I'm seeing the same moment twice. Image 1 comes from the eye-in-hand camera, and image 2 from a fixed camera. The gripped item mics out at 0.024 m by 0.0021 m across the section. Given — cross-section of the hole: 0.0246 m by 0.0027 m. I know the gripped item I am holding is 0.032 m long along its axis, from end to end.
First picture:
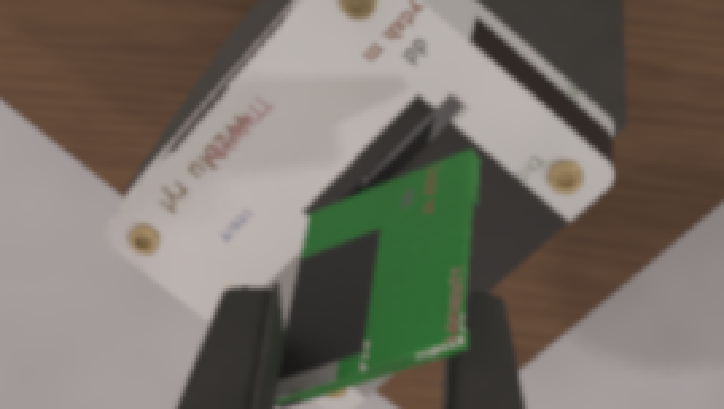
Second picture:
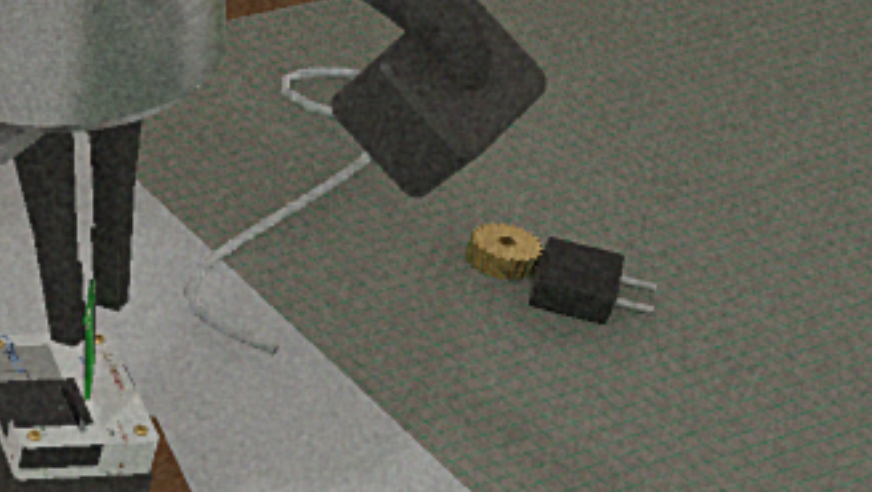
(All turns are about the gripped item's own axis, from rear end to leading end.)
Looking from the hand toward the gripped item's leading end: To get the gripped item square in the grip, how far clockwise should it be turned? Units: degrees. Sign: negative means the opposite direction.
30
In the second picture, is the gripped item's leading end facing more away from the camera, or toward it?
away
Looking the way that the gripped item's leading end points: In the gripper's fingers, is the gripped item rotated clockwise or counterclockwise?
counterclockwise
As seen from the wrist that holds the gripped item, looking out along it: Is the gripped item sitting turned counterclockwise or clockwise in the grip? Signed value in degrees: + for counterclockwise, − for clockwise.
30
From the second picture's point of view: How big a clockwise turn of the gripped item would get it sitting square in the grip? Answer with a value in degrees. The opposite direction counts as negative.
30
